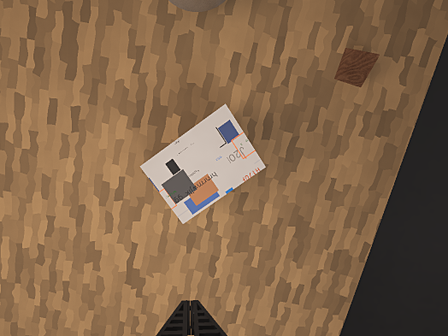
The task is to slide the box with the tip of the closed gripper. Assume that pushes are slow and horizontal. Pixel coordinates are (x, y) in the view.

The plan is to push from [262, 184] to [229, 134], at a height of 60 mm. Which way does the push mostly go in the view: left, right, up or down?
up

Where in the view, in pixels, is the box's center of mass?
[200, 164]

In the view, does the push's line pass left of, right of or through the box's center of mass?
Right of it

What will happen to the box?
It slides, and turns counterclockwise by about 40° (seen from above).
